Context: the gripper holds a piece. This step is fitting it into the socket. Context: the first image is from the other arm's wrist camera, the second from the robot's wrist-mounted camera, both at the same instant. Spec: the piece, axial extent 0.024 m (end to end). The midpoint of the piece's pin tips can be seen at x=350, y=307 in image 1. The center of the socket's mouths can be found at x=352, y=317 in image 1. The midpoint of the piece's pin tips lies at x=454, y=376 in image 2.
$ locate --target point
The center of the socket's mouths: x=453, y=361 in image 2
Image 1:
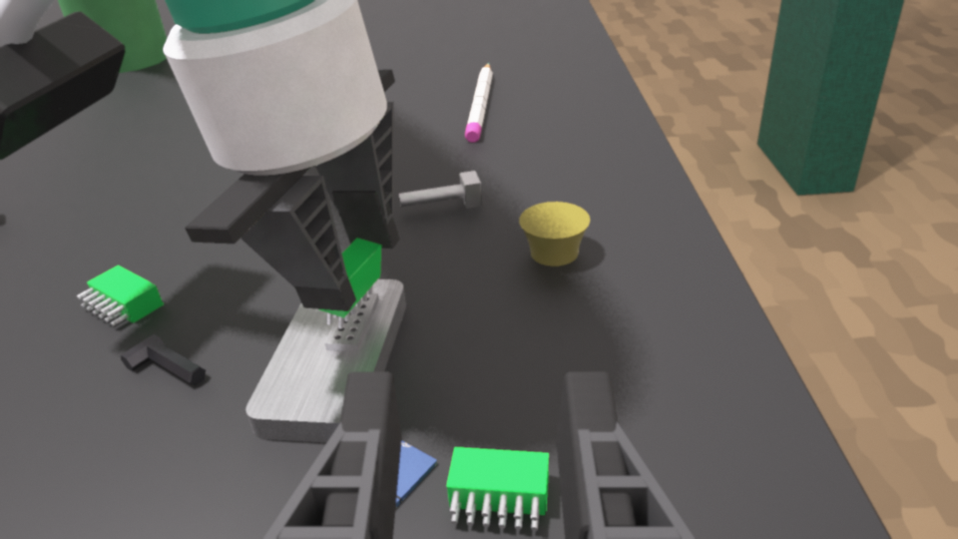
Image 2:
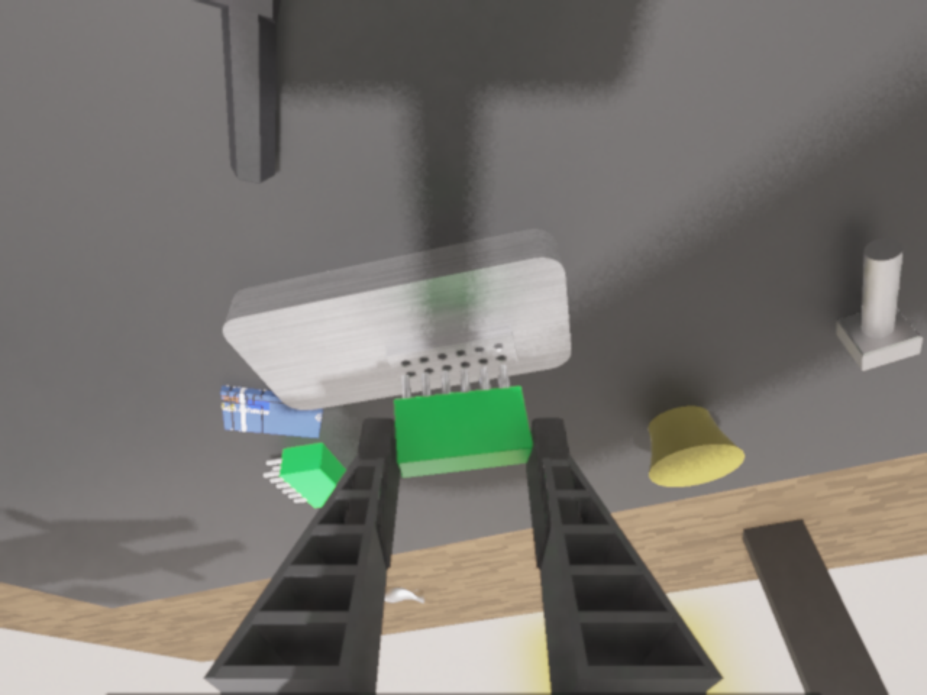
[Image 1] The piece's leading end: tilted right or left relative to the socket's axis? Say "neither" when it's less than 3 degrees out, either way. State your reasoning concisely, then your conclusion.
Leading end at x=350, y=307
20 mm back along its center line: x=350, y=267
If it were straight, that would be at x=342, y=267
The difference has a component of 8.5 px right
At about 2.57 px/mm, that's 8.5 / 2.57 = 3.3 mm
Its tail end leans asin(3.3 / 20) = 9° that way, so its leading end points left
Answer: Left

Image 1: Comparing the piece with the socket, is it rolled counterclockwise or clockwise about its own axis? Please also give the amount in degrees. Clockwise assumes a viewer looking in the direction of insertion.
Clockwise, 12 degrees

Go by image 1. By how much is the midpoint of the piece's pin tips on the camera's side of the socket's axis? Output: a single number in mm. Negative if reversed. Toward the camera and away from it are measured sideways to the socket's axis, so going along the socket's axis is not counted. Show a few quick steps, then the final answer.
Image 1: leading end at x=350, y=307, socket at x=352, y=317
Image 2: leading end at x=454, y=376, socket at x=453, y=361
Let g be the gap along the axis, d the offset away from image 1's camera, and s the offset to the right in image 1
s ≈ 0.0 mm
In image 1 it looks 4.0 mm out along the axis: 0.8 g + 0.6 d = 4.0
In image 2 it looks 4.0 mm out along the axis: 0.79 g - 0.34 d + 0.52 s = 4.0
Solving: g = 5.0 mm, d = -0.1 mm
Answer: +0.1

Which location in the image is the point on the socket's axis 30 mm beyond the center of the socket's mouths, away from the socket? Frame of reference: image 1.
x=340, y=257

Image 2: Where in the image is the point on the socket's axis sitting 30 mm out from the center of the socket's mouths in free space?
x=459, y=462

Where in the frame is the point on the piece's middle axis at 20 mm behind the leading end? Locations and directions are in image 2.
x=463, y=448

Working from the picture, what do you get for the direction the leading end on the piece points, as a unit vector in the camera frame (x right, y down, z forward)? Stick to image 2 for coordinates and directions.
[-0.13, -0.85, 0.51]

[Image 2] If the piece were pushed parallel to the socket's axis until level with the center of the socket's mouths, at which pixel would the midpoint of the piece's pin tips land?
x=453, y=361

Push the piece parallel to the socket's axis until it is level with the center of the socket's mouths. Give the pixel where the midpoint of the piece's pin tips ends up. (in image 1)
x=352, y=317

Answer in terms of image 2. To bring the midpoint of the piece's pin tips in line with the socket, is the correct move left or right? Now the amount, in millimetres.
Right, 0.1 mm

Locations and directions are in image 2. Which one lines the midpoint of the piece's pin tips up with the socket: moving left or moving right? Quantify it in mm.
Right, 0.1 mm

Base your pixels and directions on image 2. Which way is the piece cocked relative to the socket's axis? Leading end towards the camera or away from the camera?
Towards

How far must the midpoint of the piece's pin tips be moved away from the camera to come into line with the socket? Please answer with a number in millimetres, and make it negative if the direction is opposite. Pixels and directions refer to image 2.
0.0
